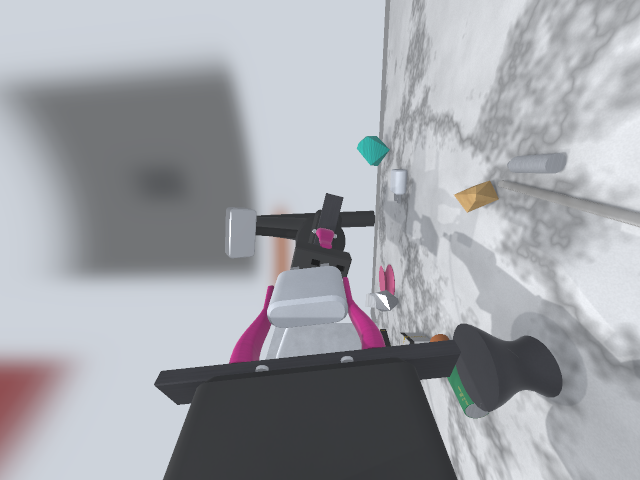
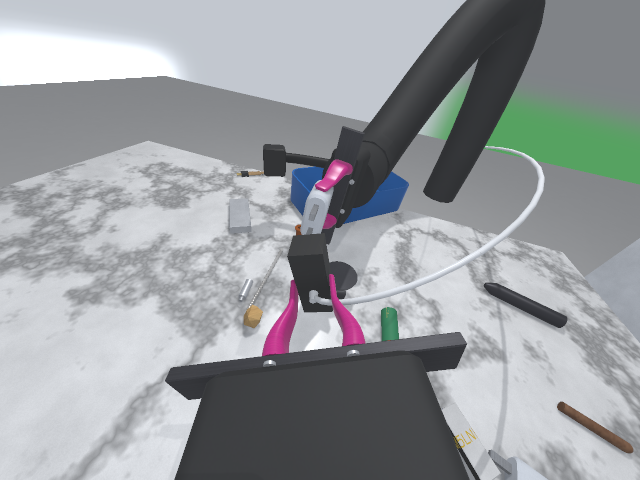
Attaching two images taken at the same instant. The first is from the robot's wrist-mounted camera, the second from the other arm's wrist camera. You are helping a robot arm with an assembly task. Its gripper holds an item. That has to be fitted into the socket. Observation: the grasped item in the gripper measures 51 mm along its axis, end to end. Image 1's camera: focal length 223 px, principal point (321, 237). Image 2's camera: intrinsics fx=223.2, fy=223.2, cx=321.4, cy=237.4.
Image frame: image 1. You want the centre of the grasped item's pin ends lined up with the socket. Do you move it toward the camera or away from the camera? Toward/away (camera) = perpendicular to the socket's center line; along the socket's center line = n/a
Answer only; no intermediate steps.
away

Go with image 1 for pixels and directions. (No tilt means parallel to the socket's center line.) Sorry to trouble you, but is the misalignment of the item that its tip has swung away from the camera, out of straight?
No

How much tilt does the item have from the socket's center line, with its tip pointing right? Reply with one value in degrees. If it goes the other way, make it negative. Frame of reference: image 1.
-1.2

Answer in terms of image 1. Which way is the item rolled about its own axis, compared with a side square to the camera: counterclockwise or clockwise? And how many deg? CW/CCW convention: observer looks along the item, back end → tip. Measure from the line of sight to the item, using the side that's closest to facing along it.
counterclockwise, 10.7 degrees

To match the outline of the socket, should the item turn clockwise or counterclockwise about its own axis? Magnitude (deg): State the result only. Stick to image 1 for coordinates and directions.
clockwise, 20.8 degrees

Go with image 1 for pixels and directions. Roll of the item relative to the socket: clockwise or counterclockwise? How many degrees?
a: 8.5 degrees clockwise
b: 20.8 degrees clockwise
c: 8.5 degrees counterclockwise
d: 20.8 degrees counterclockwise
d

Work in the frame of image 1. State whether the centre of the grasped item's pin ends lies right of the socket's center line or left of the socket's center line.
left

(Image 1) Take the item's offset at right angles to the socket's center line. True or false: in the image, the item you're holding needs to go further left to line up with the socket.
False

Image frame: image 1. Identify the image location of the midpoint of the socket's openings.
(327, 265)

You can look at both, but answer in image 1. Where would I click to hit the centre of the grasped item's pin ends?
(310, 267)

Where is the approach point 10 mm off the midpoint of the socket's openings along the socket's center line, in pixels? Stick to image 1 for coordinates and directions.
(328, 269)

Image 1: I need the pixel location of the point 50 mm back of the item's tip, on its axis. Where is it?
(307, 312)

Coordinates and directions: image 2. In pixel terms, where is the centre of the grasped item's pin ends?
(308, 229)

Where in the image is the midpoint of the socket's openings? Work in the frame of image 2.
(316, 269)

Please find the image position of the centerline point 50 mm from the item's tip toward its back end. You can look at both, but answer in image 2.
(320, 201)

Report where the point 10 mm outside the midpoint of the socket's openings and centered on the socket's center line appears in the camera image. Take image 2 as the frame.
(317, 260)

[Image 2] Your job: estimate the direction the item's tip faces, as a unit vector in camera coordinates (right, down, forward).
[-0.17, 0.56, -0.81]

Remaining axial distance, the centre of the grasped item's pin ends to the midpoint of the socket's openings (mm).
27.4 mm

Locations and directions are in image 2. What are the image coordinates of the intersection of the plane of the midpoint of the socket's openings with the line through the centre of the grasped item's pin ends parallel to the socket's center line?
(304, 252)

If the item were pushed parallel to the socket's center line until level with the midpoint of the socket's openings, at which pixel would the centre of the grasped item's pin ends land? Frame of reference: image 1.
(311, 255)

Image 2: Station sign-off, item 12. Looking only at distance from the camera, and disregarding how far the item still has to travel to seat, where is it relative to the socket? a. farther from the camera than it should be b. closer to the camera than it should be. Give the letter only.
b

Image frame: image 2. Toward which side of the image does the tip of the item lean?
Left

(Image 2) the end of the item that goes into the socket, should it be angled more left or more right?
right
